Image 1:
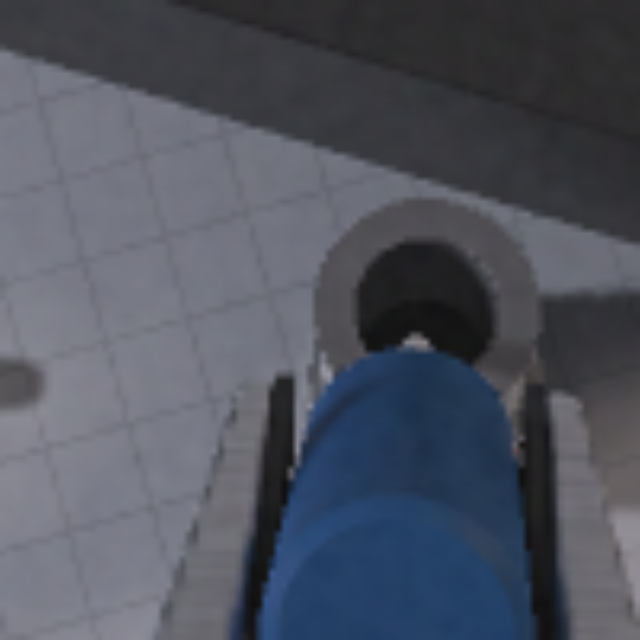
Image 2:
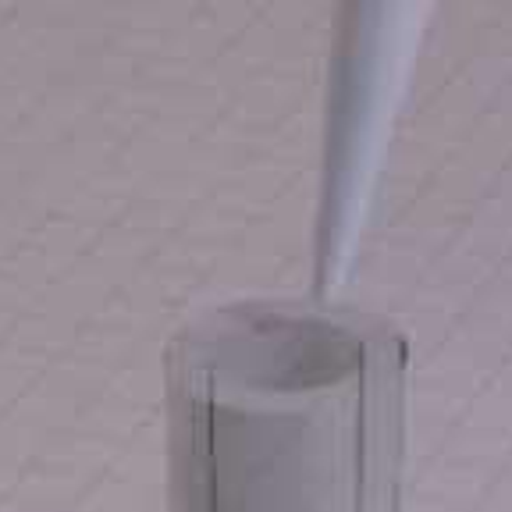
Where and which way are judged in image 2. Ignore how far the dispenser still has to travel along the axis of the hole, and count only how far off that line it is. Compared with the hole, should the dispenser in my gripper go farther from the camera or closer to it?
It should go closer to the camera.
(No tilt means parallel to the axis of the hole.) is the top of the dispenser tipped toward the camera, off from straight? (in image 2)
no
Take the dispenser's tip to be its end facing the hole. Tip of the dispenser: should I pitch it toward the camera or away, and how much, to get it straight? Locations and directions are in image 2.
Away, 12°
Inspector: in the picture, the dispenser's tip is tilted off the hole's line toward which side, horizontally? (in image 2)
Left
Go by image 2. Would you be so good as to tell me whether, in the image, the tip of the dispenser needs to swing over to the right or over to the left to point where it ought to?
It needs to swing 11° over to the right.
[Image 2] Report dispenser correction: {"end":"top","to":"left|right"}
{"end":"top","to":"left"}
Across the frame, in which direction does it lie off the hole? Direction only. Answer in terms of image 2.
right
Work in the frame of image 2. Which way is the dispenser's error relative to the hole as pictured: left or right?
Right
